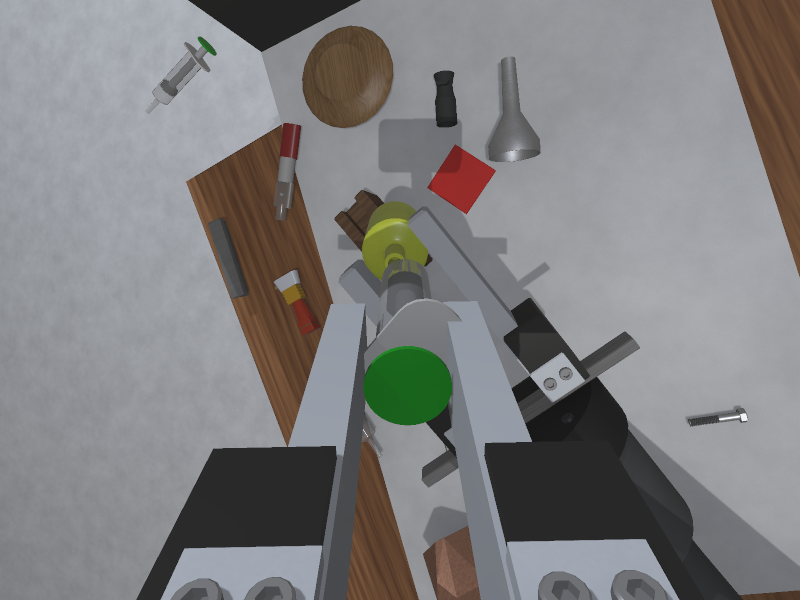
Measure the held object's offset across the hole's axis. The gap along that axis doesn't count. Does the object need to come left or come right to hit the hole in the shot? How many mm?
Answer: Left, 4.1 mm

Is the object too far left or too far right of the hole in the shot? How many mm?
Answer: Right, 4.1 mm

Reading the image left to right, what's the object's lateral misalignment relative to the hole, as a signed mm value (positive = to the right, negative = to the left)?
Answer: +4.1 mm

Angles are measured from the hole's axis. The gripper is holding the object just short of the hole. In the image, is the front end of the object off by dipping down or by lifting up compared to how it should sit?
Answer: up

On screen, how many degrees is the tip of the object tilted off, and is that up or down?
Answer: 3°, up

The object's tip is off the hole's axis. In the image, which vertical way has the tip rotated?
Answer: Up

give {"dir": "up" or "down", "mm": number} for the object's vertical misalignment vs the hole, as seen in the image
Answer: {"dir": "up", "mm": 1.0}

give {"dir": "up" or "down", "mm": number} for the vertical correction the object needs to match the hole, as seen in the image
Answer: {"dir": "down", "mm": 1.0}
